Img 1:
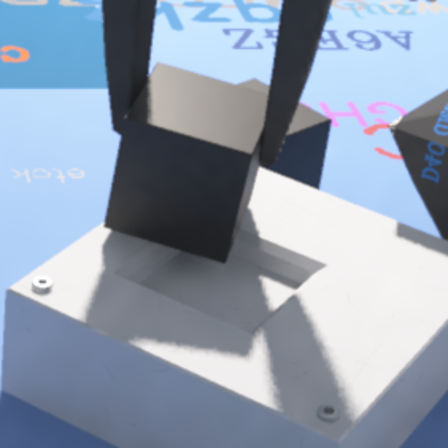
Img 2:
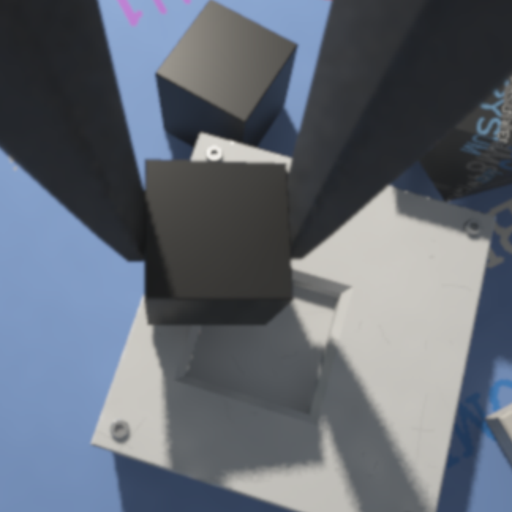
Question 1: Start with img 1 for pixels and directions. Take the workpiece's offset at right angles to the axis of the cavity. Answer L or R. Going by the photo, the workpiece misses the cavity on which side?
L

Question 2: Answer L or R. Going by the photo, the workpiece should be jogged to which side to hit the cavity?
R

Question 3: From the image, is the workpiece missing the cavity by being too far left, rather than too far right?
Yes

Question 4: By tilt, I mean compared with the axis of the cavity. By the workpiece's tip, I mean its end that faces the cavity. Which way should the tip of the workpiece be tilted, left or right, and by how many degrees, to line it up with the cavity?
Right, 5 degrees

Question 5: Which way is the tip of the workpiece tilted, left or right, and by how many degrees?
Left, 5 degrees

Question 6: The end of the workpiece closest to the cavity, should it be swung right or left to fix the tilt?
It should be swung right.

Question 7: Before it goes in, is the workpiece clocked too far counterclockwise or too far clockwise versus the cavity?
counterclockwise

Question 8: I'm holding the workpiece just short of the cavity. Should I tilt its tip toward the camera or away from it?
Toward the camera.

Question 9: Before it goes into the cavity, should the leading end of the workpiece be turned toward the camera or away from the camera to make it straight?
toward

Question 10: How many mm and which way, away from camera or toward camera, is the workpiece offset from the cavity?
17.9 mm away from the camera.

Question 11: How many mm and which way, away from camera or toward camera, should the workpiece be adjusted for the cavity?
17.9 mm toward the camera.
